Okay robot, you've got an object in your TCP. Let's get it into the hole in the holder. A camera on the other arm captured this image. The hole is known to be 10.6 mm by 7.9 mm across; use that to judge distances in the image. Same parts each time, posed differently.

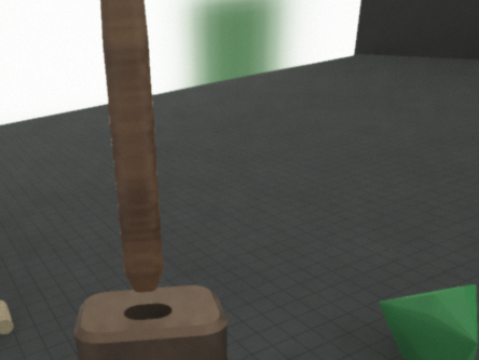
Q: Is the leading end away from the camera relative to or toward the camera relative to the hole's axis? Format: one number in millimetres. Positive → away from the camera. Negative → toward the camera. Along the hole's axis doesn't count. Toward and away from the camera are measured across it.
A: 4
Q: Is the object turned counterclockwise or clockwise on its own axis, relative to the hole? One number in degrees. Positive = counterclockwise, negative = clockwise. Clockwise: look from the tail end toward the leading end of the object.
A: -2
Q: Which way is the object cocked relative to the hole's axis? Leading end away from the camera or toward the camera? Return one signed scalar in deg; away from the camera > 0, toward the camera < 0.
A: 0
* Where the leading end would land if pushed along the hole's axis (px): (146, 304)

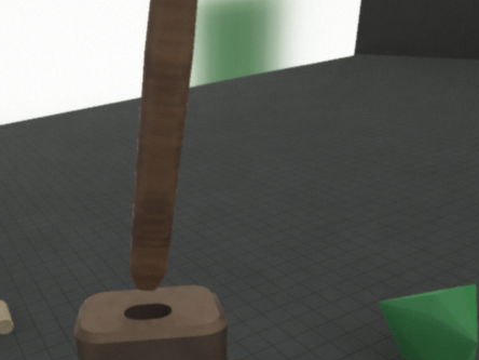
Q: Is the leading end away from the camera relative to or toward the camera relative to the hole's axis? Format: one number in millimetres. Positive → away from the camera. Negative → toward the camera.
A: 8
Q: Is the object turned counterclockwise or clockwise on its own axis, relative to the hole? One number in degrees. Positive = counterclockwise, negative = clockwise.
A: 1
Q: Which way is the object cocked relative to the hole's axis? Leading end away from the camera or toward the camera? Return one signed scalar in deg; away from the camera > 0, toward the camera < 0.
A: 12
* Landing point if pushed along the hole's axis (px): (147, 297)

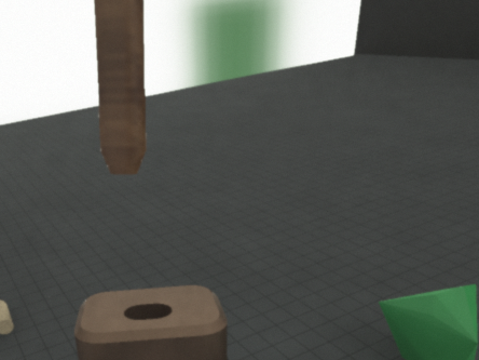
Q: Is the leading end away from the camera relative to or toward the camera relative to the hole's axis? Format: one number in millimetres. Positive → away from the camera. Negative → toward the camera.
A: -3
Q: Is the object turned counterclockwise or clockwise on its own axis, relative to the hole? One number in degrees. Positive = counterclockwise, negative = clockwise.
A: -21
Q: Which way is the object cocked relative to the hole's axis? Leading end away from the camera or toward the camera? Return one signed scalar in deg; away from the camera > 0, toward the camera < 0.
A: -2
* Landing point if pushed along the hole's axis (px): (136, 317)

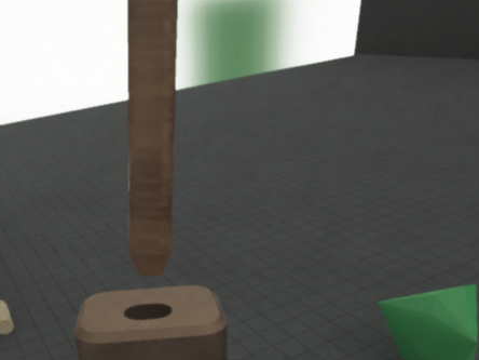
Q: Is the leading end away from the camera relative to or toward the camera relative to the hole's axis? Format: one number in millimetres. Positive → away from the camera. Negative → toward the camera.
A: -2
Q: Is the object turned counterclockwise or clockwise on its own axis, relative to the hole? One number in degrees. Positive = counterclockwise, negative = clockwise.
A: -13
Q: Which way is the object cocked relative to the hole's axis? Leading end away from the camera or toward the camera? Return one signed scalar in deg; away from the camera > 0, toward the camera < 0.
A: 0
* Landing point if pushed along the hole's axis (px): (153, 315)

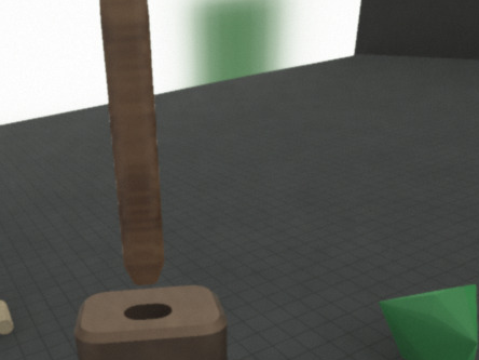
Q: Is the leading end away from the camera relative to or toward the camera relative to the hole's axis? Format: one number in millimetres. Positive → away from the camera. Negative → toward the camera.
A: 0
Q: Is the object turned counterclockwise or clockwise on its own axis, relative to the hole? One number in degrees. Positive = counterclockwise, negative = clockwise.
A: 0
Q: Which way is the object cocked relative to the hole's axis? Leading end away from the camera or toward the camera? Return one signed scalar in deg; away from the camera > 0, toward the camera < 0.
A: 0
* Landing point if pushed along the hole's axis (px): (147, 311)

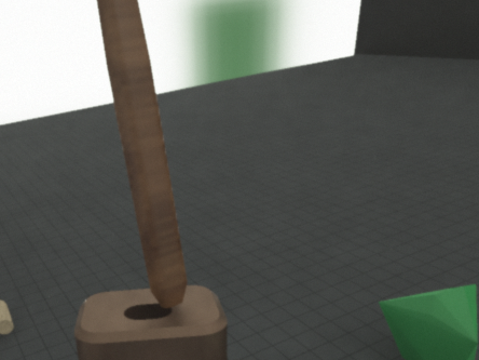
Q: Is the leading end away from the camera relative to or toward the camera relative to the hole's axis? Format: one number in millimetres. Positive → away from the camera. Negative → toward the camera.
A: 2
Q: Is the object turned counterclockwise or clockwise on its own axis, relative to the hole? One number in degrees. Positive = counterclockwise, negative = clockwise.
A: 28
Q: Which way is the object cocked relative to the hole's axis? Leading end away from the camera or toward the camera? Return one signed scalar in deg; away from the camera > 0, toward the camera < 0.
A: -2
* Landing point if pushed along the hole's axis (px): (172, 306)

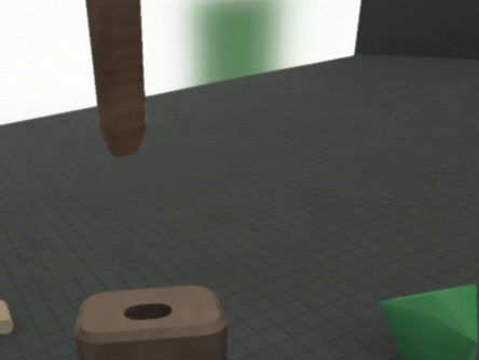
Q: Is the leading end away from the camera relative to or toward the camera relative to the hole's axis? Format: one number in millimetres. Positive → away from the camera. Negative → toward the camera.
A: -5
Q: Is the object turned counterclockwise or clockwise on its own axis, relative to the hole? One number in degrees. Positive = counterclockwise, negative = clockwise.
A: 28
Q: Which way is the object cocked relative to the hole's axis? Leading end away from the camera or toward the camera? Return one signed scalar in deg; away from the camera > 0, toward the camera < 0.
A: 17
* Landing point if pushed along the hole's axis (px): (140, 322)

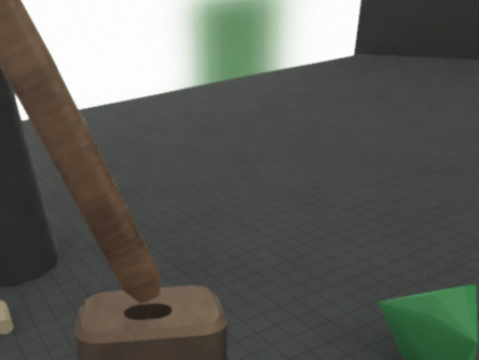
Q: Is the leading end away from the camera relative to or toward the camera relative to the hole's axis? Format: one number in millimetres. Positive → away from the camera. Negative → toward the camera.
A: -1
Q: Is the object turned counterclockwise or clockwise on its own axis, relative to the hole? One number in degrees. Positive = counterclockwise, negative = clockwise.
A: -2
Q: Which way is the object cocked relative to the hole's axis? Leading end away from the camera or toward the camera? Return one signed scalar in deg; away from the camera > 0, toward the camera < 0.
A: 5
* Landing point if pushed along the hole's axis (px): (150, 313)
